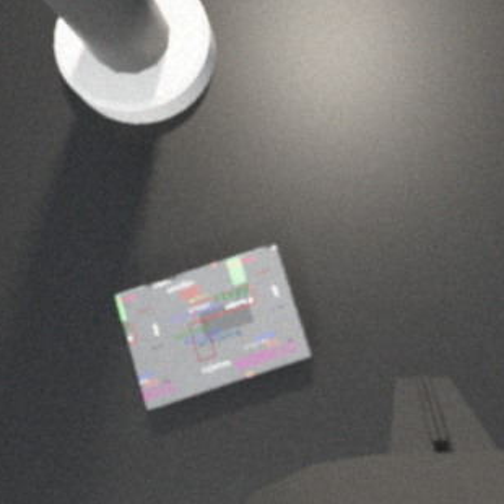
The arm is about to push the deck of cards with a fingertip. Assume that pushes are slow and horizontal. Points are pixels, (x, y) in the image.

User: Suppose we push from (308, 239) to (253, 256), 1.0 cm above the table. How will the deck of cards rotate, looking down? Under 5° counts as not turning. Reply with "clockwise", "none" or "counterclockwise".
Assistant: counterclockwise
